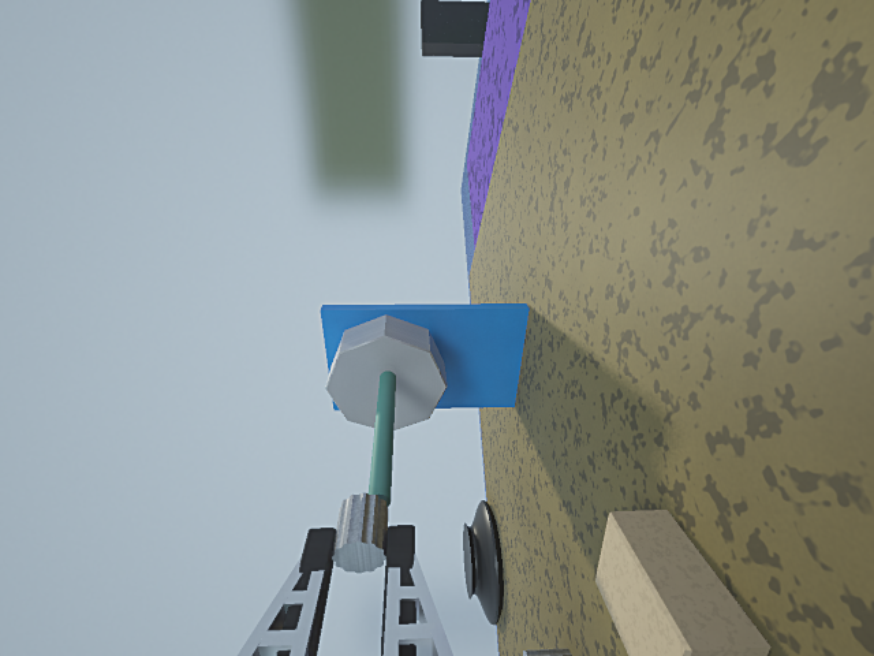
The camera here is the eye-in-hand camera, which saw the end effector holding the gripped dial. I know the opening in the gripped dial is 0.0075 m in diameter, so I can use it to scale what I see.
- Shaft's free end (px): (378, 505)
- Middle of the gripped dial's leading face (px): (364, 508)
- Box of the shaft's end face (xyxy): [371, 500, 386, 510]
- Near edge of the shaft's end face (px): (379, 500)
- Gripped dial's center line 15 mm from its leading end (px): (359, 556)
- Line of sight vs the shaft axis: 53 deg
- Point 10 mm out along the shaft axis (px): (376, 536)
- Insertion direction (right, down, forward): [-0.05, -0.51, 0.86]
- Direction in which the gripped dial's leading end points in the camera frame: [-0.05, -0.51, 0.86]
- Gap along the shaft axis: 0 mm
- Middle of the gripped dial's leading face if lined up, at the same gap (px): (378, 506)
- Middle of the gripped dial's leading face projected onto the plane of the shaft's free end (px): (364, 508)
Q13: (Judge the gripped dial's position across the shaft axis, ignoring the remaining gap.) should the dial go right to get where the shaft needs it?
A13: yes
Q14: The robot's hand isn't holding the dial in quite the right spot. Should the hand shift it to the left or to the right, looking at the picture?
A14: It should shift it to the right.
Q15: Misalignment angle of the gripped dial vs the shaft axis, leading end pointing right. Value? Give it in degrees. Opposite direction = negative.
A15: 0
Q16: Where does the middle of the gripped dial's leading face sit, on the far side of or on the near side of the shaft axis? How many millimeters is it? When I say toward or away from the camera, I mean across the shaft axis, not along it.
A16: Far side, 2 mm
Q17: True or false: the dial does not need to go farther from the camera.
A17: True
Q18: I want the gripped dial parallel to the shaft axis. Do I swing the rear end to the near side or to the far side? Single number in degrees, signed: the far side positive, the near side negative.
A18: 0
